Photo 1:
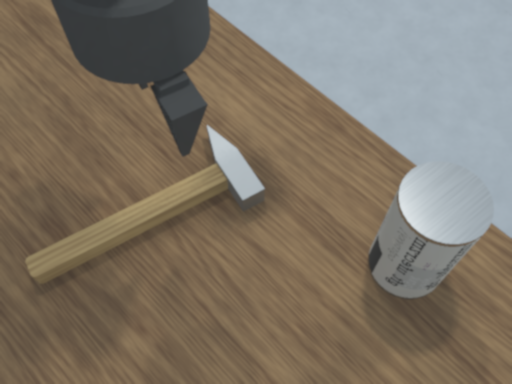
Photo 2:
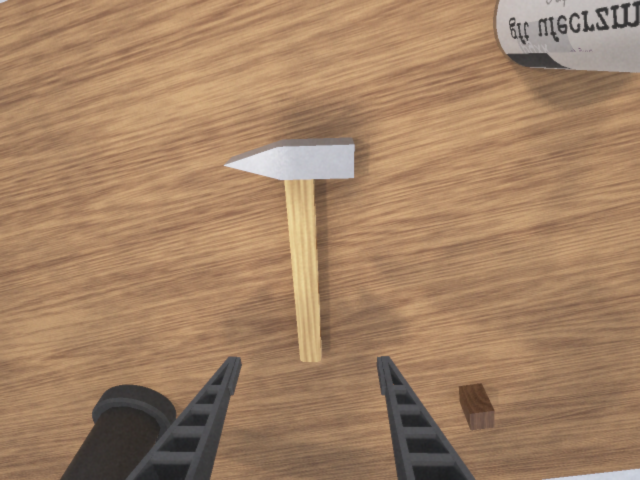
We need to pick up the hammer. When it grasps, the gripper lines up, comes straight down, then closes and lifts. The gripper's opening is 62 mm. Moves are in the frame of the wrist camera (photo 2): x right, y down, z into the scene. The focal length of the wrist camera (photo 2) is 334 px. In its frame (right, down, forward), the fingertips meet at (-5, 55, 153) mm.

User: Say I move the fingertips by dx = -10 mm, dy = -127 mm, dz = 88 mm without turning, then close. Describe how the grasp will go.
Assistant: A finger hits the hammer on the way in.

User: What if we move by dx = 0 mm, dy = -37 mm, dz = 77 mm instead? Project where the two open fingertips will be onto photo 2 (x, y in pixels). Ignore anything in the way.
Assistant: (267, 266) and (357, 265)

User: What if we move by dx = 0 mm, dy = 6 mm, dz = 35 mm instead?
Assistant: (256, 348) and (366, 348)
